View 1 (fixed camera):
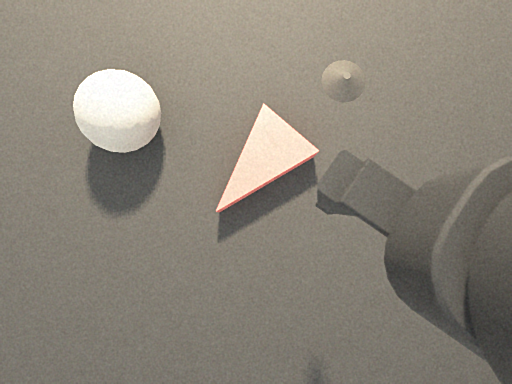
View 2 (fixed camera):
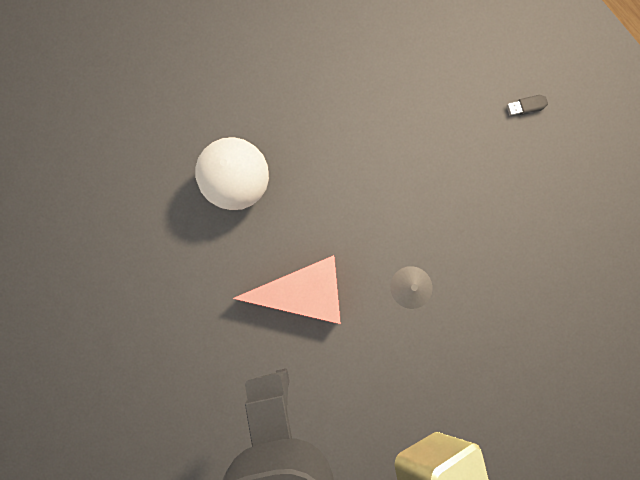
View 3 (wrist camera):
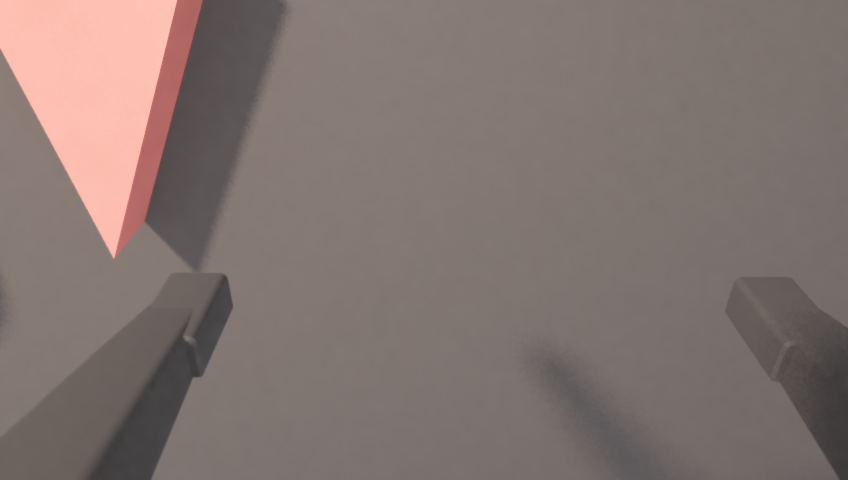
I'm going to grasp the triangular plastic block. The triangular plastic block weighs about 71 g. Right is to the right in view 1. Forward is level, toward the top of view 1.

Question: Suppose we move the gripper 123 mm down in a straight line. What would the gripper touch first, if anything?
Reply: The table
